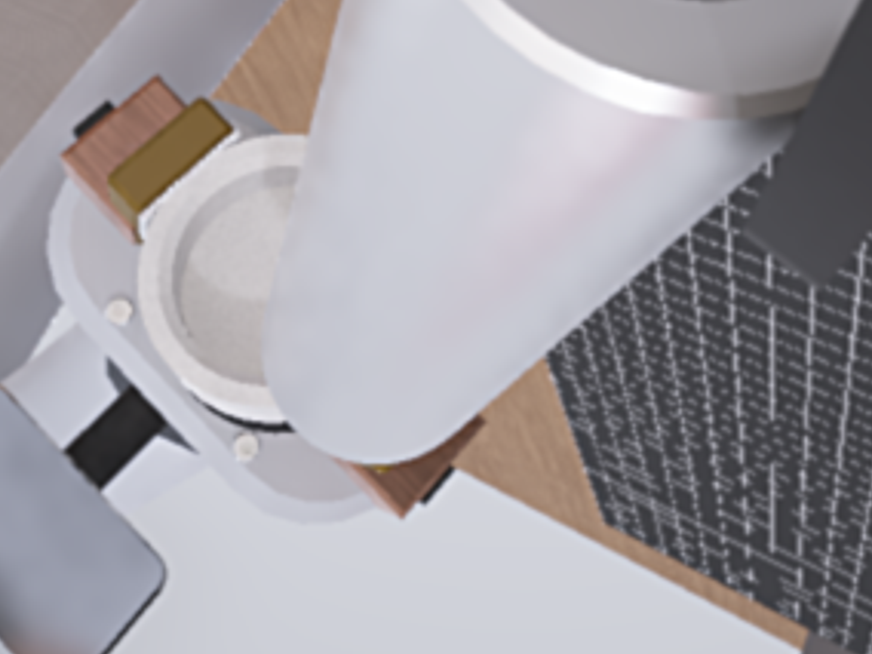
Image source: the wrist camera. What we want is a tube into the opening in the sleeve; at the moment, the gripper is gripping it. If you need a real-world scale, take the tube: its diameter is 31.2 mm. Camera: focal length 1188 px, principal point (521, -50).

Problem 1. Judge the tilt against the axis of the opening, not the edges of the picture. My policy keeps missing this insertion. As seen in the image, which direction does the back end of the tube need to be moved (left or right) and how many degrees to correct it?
Left, 9 degrees
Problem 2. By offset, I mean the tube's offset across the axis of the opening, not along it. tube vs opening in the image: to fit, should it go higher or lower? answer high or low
high
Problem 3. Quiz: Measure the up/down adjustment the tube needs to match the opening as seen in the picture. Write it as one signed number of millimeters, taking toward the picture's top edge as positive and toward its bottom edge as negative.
+13.5 mm
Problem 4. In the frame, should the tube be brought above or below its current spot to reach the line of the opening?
Above
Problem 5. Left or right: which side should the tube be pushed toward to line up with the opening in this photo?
left
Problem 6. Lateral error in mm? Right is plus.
15.8 mm
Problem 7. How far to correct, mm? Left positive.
15.8 mm
